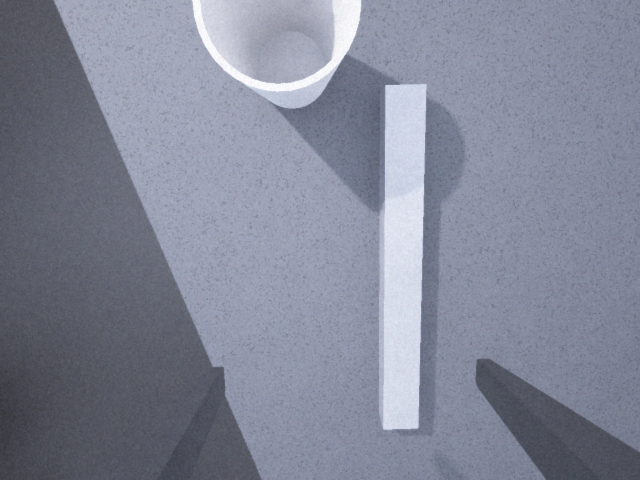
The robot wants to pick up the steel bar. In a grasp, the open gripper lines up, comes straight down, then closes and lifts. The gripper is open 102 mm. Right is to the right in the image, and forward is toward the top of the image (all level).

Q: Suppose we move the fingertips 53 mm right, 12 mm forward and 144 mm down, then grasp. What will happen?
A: It's held firmly, and lifts cleanly.

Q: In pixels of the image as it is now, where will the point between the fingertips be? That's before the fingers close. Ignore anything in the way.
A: (398, 265)

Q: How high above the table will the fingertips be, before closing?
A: 4 mm
